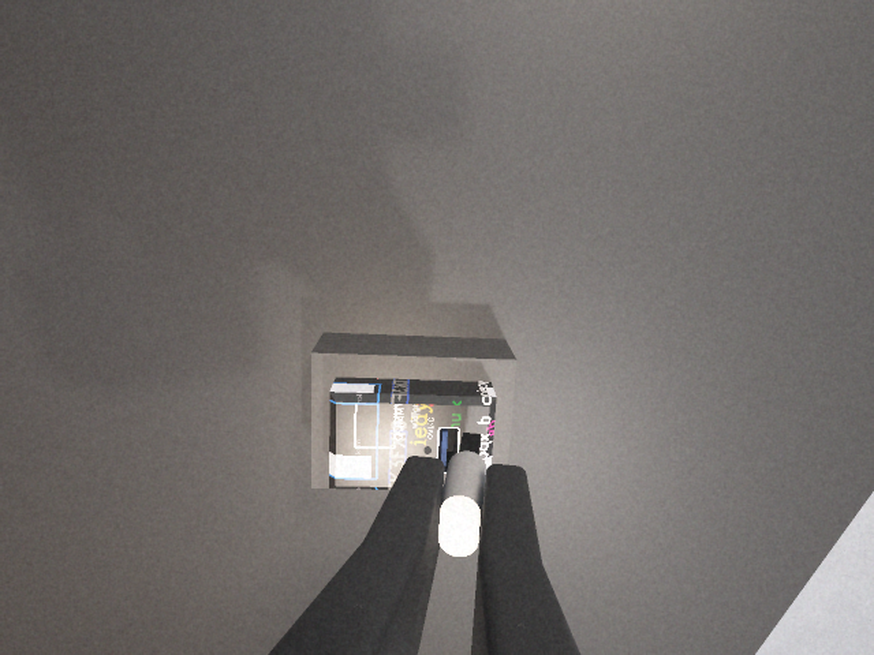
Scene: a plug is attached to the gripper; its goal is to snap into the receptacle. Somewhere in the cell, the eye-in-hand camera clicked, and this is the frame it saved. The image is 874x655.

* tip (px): (470, 455)
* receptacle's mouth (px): (447, 450)
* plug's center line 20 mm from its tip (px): (463, 498)
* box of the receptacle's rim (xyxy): [437, 428, 458, 472]
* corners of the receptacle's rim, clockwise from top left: (439, 428), (458, 428), (456, 472), (437, 472)
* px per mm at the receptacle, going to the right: 3.9
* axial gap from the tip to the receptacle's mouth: 9 mm
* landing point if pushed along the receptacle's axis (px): (467, 438)
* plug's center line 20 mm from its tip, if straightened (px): (478, 499)
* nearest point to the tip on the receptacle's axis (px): (449, 467)

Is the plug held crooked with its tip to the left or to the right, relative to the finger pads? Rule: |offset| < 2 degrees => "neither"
neither

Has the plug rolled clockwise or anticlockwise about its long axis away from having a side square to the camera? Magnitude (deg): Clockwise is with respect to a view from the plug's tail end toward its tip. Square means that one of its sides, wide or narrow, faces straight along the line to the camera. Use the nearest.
5 degrees anticlockwise

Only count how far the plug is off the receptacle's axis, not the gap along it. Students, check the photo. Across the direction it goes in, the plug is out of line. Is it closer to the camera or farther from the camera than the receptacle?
Closer

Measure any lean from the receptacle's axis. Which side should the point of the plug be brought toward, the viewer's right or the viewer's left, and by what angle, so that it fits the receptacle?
The viewer's left, 9°

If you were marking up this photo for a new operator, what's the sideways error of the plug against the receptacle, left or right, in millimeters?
Right, 5 mm

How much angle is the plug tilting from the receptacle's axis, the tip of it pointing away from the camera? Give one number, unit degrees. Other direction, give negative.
1
